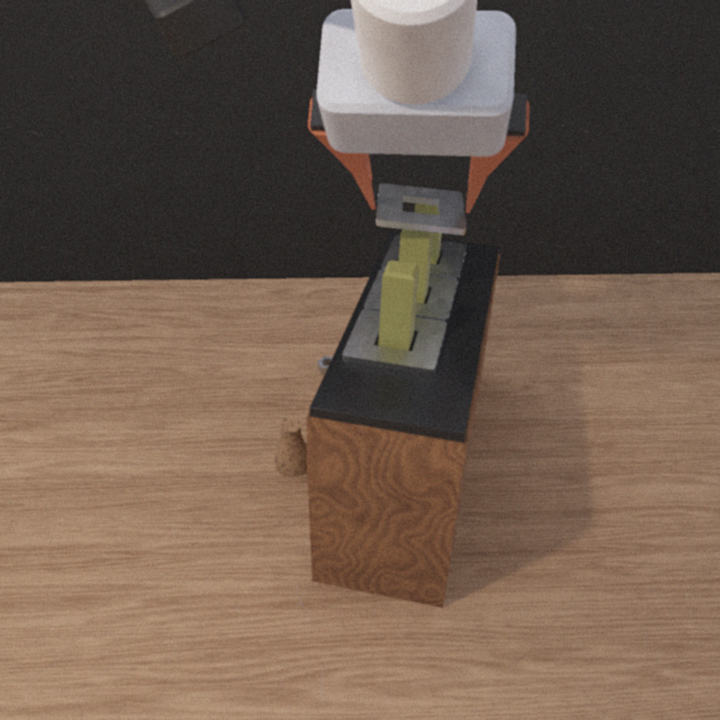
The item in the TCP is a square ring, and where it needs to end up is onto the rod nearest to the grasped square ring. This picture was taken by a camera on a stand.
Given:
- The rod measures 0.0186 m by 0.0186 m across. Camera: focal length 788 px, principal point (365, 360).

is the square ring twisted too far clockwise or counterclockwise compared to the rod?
counterclockwise
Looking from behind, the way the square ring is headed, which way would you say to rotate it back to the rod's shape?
Clockwise.
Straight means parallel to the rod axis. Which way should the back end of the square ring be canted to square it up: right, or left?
It should be canted left.
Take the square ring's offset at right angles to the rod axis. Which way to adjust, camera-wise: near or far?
Near.
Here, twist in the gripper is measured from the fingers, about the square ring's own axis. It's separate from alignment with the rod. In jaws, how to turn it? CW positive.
+3.4°
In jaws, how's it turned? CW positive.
-3.4°
